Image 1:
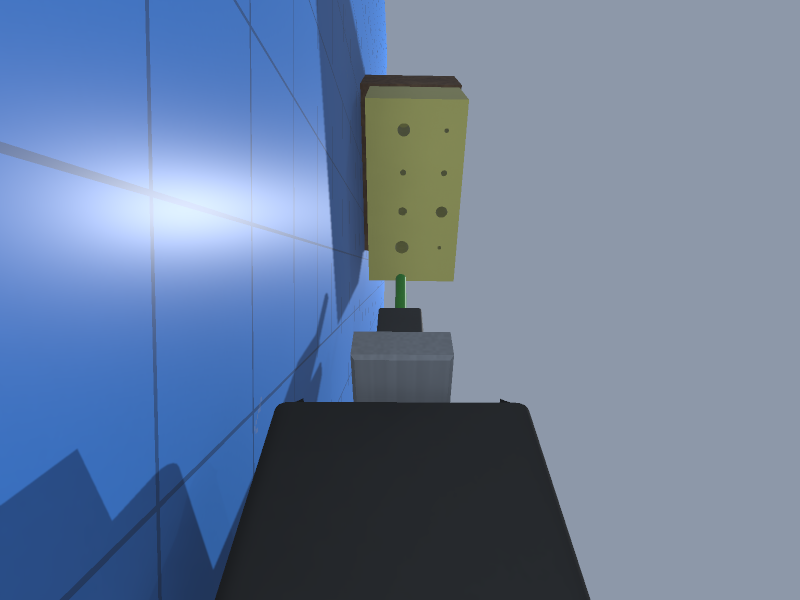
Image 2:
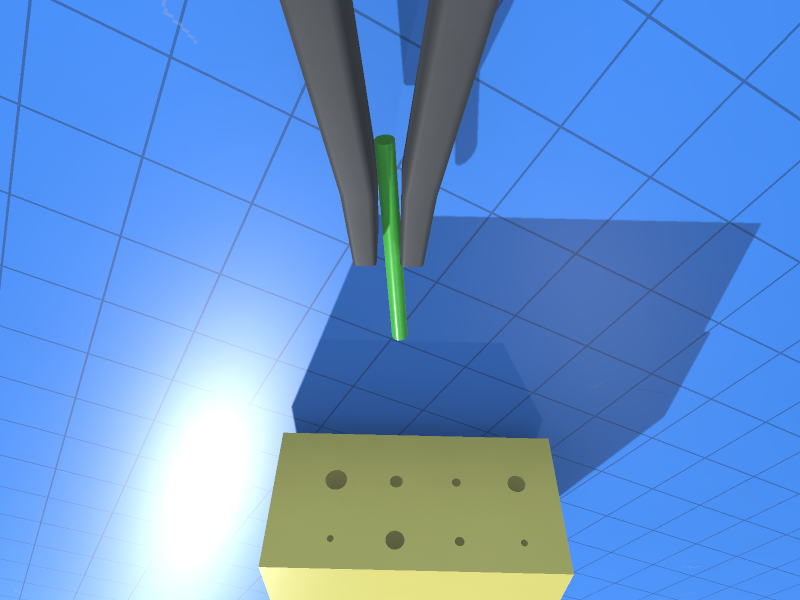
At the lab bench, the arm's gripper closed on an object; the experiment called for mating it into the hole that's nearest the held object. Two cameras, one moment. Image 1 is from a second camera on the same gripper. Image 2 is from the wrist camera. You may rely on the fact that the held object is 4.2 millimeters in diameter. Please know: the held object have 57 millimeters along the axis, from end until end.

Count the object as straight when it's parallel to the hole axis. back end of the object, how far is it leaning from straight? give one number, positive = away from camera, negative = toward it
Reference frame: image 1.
+4°

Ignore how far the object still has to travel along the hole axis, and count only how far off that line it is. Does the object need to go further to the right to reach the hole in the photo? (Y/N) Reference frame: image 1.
Y

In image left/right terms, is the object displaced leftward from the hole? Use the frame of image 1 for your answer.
Yes
